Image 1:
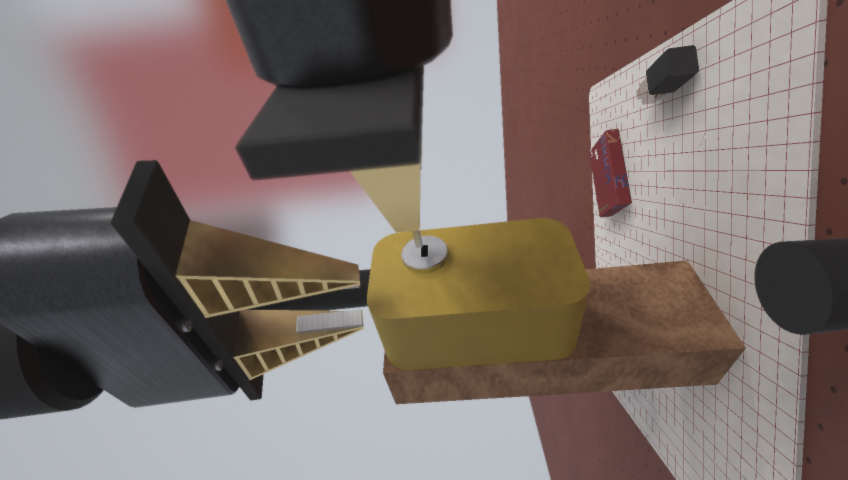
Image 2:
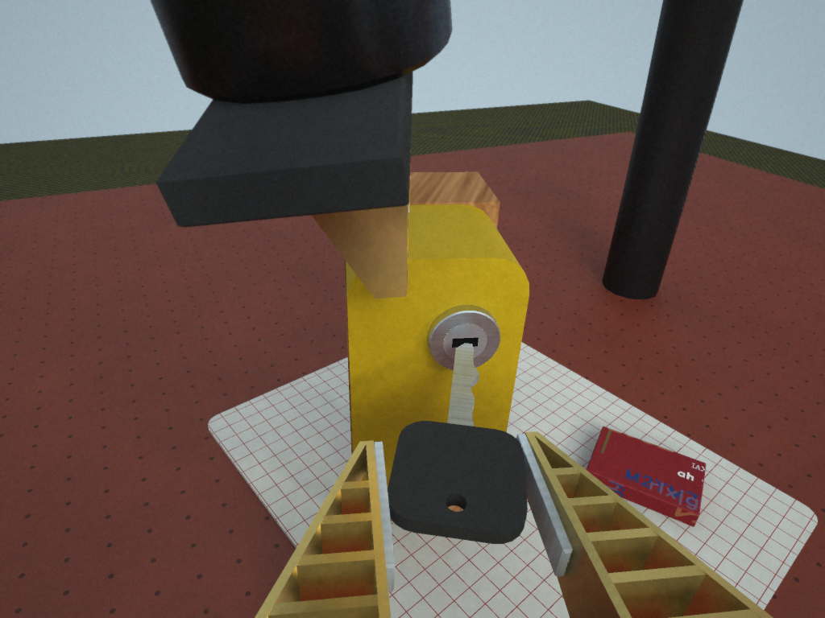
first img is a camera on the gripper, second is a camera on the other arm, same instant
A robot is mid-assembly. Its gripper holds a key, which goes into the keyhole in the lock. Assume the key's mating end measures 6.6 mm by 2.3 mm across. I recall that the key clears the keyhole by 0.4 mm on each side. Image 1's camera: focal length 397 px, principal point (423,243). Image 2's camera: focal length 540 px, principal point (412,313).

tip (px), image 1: (419,244)
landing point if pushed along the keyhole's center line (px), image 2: (465,338)
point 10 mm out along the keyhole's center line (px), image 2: (472,363)
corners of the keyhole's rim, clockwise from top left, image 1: (420,245), (427,244), (427,256), (420,257)
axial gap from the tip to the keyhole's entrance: 4.1 mm
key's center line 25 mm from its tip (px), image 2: (463,406)
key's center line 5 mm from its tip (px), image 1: (418,238)
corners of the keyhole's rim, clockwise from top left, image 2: (452,338), (478,337), (477,346), (451,347)
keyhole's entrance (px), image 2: (465,342)
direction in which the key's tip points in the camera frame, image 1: [0.13, 0.52, 0.84]
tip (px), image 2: (468,346)
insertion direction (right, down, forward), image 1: [0.13, 0.72, 0.69]

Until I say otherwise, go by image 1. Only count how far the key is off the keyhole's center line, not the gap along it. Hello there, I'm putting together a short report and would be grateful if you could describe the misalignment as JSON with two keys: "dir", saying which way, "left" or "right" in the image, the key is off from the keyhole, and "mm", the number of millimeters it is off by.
{"dir": "left", "mm": 1.4}

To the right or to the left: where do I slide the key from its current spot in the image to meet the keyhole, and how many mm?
To the right, 1.4 mm
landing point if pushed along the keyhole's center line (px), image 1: (421,251)

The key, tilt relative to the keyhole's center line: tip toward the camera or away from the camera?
away

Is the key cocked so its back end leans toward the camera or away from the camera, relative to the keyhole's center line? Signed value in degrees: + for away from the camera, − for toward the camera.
-14.2
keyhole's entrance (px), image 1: (424,251)
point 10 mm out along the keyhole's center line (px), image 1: (421,234)
